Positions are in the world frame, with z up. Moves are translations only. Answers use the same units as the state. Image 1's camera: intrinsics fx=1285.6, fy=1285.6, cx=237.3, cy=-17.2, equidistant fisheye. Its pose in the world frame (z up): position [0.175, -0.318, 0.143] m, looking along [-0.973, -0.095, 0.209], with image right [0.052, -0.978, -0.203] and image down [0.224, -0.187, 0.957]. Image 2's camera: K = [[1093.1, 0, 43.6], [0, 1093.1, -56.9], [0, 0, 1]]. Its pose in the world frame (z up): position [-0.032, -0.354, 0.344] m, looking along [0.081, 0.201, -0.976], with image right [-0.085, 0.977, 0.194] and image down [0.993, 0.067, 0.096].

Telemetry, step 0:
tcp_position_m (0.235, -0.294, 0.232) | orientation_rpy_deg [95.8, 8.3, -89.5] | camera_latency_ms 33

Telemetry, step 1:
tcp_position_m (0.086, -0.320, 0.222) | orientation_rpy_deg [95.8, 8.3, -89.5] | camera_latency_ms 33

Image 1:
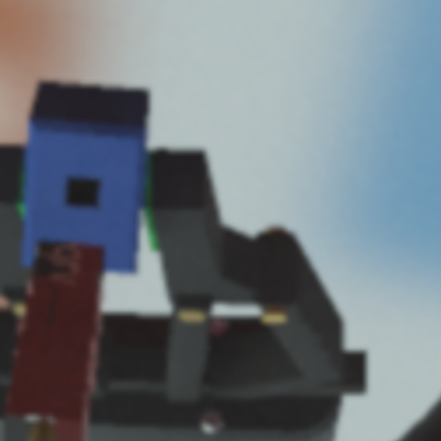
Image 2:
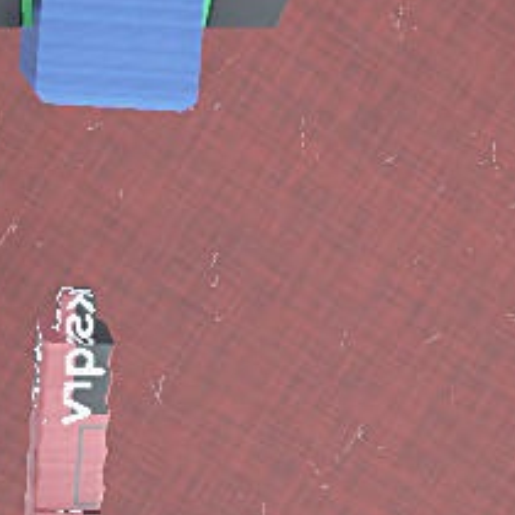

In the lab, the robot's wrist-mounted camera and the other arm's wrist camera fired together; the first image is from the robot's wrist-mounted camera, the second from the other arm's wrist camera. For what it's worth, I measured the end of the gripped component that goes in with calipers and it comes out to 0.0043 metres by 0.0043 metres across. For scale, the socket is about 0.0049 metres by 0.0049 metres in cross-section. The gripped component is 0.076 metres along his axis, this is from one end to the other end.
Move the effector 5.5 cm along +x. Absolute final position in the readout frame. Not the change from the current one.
(0.141, -0.320, 0.222)

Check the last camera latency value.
33 ms
